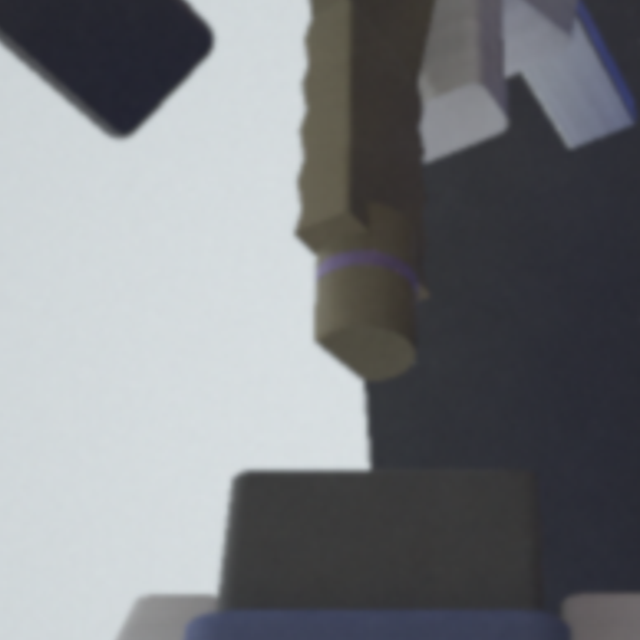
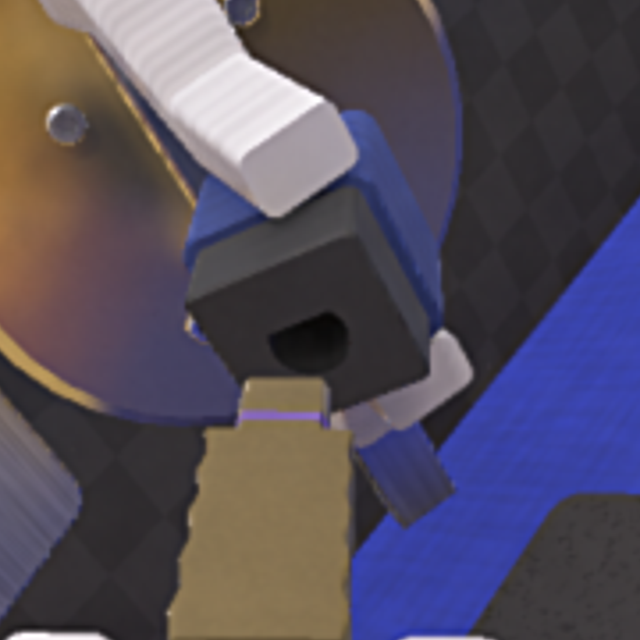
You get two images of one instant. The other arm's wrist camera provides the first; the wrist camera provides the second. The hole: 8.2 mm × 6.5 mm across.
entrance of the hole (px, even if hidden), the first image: (398, 522)
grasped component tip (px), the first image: (363, 354)
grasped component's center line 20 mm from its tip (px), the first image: (365, 151)
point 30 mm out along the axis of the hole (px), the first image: (413, 172)
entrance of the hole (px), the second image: (309, 341)
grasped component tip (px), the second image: (286, 399)
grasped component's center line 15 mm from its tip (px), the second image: (274, 506)
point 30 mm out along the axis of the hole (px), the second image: (286, 559)
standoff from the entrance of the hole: 0.013 m
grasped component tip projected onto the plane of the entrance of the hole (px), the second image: (296, 316)
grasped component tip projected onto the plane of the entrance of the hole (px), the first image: (353, 523)
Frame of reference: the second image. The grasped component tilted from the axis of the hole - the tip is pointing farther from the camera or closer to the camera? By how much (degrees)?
4.0° farther
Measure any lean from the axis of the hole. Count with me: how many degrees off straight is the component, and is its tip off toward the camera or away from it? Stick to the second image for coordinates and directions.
4.0 degrees, away from the camera.
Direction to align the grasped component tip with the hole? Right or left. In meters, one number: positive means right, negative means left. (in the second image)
0.002
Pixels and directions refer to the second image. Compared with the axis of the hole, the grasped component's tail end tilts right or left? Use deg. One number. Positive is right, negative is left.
0.5
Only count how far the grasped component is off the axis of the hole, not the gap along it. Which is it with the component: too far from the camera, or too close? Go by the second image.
Too close to the camera, 3 mm.
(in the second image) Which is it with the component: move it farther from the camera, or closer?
Move it farther from the camera, 3 mm.
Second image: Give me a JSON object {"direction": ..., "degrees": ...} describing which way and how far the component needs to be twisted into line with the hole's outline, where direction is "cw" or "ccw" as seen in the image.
{"direction": "ccw", "degrees": 26.6}
